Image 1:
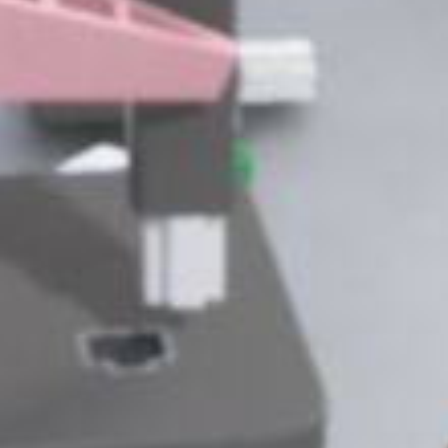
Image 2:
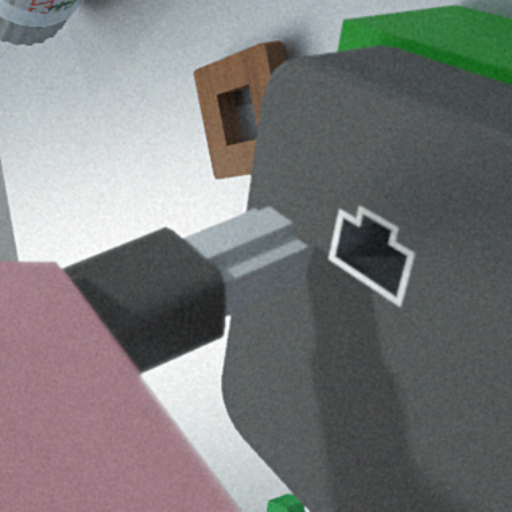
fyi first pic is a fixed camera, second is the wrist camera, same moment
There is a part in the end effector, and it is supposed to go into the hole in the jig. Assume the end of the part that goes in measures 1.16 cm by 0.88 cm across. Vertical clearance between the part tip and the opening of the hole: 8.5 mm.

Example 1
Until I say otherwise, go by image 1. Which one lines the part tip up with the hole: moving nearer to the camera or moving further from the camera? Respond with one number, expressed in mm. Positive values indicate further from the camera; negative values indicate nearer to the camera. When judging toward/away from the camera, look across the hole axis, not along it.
-2.1
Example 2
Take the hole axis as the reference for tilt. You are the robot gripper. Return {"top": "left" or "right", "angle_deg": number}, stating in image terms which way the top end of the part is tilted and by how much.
{"top": "left", "angle_deg": 2}
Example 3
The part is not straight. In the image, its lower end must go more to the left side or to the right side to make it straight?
left
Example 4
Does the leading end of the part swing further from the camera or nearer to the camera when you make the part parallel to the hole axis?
further
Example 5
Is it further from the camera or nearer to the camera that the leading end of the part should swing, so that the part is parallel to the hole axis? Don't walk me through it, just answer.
further
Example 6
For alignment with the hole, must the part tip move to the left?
yes
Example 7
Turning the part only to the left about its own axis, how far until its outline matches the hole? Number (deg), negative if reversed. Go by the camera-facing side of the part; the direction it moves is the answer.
-3
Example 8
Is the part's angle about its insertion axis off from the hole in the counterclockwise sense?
No.
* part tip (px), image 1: (182, 294)
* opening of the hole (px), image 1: (126, 346)
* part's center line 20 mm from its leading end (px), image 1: (181, 170)
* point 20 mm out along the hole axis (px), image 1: (129, 235)
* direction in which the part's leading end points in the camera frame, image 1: [0.04, 0.93, 0.37]
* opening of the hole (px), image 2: (369, 256)
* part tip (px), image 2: (280, 243)
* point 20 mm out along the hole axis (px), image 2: (253, 285)
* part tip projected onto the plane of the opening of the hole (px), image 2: (326, 232)
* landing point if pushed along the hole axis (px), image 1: (180, 340)
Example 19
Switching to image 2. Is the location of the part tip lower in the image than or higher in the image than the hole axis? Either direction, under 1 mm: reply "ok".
higher
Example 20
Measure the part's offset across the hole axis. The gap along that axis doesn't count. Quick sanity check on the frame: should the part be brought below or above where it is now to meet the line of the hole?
Below
